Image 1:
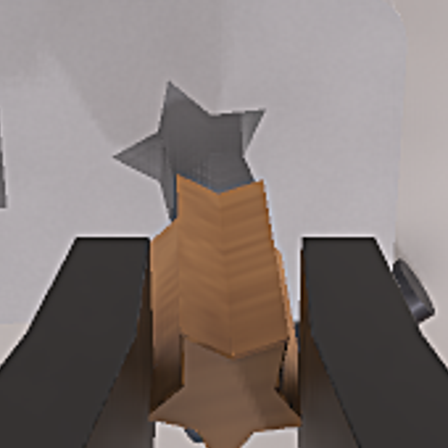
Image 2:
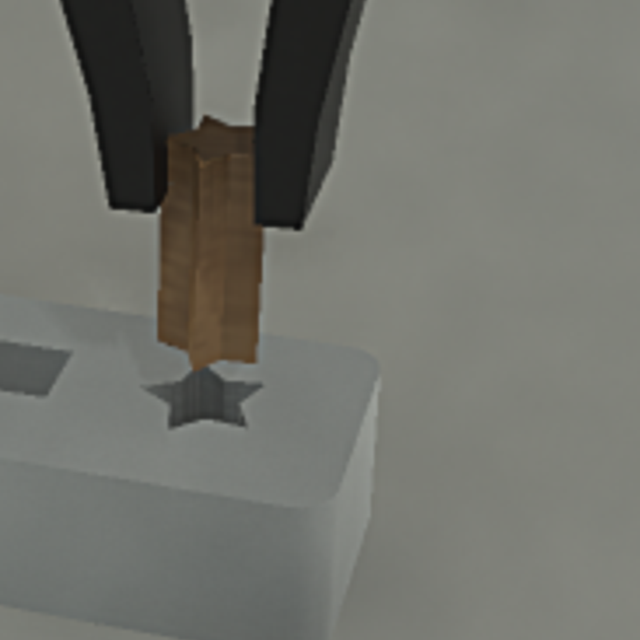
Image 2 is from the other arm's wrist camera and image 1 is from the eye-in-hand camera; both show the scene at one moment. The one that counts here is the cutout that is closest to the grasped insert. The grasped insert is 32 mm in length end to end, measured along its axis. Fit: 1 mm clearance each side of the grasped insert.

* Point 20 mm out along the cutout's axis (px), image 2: [205, 278]
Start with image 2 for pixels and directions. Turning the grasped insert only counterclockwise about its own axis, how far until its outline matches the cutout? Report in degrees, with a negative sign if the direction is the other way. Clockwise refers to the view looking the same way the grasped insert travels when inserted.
-13
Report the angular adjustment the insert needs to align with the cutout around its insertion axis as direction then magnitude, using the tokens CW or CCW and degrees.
CW 13
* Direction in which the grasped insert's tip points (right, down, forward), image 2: [-0.02, 0.83, 0.56]
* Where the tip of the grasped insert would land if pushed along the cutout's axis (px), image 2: [211, 412]
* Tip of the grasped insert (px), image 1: [215, 228]
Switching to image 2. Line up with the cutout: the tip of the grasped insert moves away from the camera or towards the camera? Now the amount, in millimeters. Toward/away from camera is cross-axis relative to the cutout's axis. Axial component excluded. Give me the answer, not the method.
Away, 4 mm
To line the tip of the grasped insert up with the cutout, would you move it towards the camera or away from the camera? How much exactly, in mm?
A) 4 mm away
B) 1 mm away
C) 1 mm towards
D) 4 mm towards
A
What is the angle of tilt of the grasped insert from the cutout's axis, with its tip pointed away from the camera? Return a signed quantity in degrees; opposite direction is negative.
0
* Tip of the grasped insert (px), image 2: [212, 344]
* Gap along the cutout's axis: 12 mm
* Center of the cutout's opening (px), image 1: [196, 156]
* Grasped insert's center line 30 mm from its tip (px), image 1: [227, 385]
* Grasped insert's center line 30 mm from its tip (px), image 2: [220, 153]
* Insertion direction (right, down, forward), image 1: [-0.02, -0.45, 0.89]
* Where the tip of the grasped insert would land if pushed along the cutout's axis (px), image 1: [214, 183]
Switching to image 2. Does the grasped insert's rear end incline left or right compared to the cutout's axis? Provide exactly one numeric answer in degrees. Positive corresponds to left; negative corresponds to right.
-2
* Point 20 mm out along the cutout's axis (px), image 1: [195, 236]
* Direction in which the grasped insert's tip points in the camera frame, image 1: [-0.05, -0.45, 0.89]
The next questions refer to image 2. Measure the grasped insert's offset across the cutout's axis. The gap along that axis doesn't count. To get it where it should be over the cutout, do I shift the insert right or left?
left
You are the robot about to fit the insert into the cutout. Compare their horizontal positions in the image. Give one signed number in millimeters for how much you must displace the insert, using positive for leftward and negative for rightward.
+1 mm
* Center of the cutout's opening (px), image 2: [204, 397]
